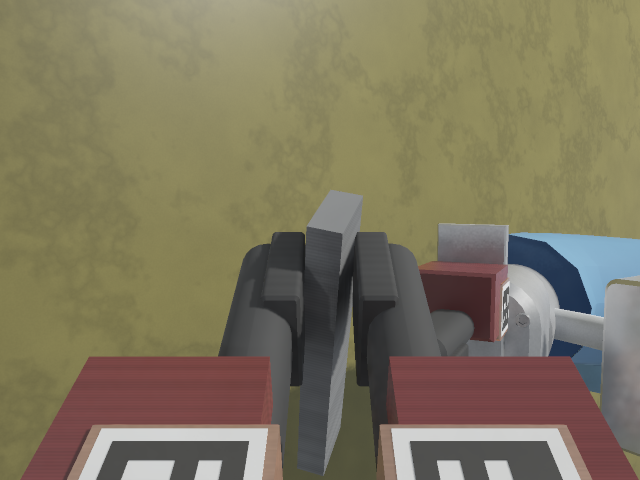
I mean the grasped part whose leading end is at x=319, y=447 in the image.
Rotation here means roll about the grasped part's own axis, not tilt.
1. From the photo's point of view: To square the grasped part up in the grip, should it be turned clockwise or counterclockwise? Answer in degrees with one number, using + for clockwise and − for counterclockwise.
-16
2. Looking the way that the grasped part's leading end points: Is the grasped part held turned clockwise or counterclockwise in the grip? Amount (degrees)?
16° clockwise
